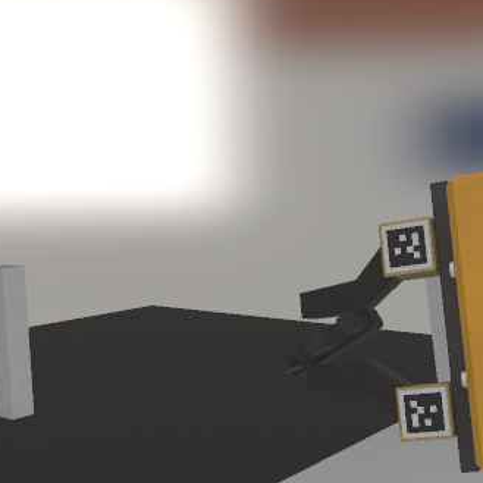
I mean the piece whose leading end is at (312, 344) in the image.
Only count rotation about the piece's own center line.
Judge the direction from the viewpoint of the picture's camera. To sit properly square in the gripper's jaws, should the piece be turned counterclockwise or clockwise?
Clockwise

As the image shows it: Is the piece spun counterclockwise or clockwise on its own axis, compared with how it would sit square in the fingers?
Counterclockwise
